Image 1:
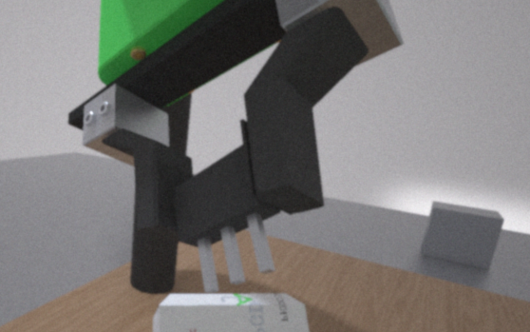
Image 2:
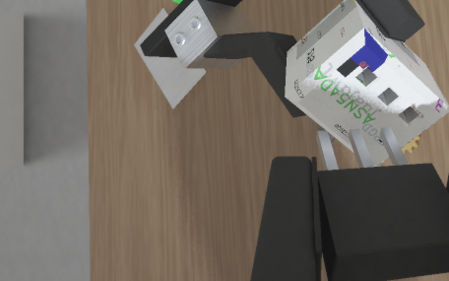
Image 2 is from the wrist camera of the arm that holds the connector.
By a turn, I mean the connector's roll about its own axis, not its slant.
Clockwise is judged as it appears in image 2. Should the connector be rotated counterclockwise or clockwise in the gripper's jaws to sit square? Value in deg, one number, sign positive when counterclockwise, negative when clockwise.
5.1
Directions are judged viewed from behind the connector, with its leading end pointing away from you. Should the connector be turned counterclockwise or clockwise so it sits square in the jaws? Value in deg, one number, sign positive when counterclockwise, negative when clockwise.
5.1
